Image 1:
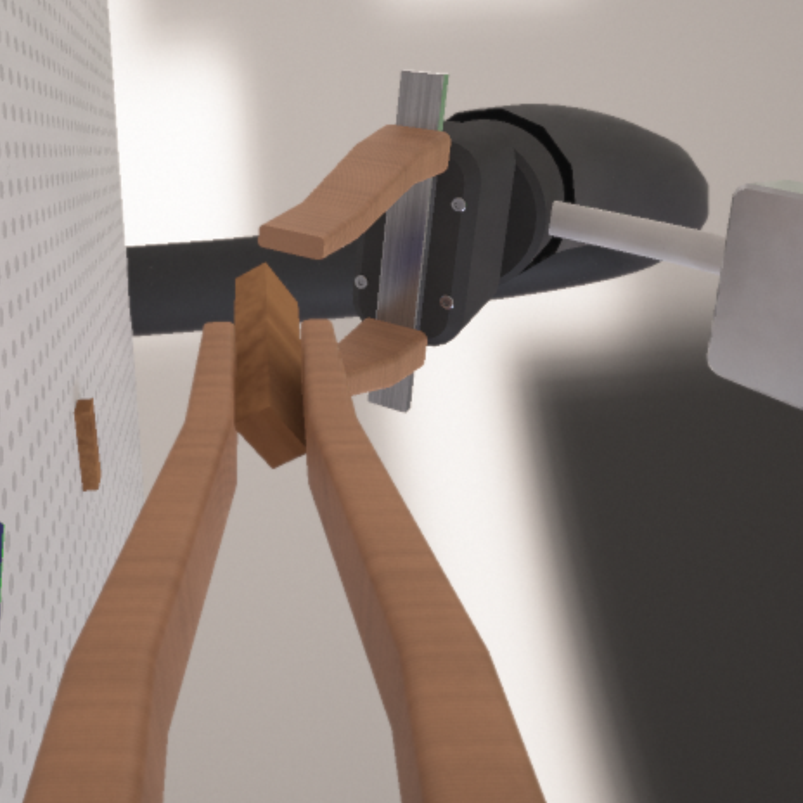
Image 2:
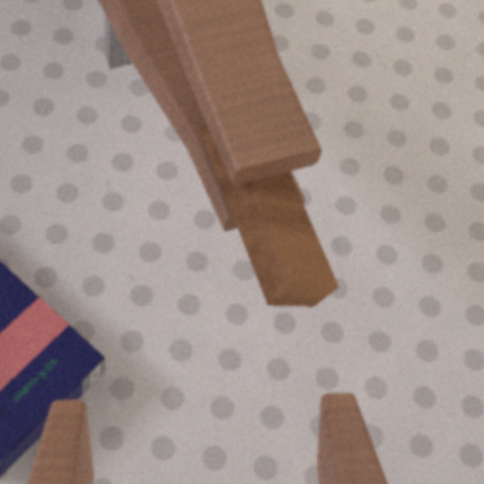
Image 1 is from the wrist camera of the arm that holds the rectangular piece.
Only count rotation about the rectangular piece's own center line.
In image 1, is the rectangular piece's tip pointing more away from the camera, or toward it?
Away
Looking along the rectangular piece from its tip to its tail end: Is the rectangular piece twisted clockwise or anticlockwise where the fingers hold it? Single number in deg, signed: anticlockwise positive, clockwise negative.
-32
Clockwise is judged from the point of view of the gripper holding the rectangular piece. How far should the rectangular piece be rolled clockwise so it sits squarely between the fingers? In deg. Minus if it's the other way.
+32
